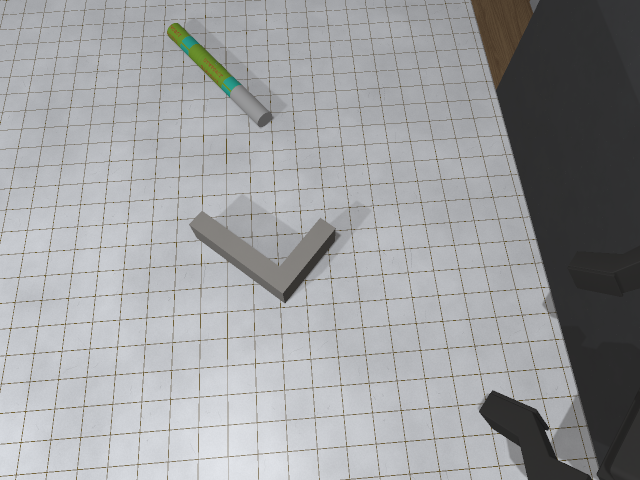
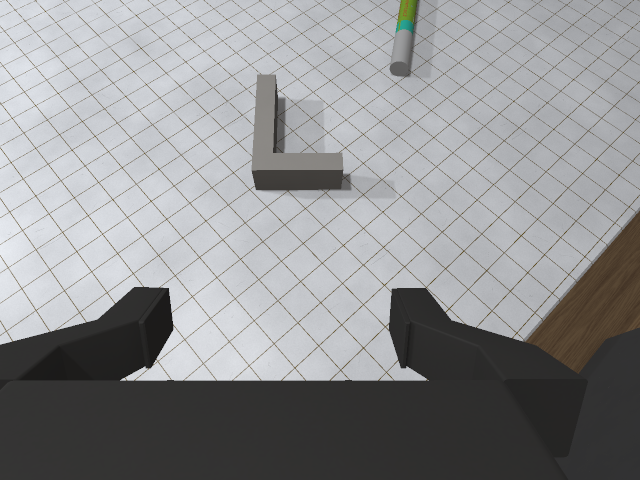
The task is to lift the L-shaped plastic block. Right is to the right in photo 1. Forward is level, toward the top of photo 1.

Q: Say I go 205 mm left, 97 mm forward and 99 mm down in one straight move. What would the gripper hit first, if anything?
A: Nothing
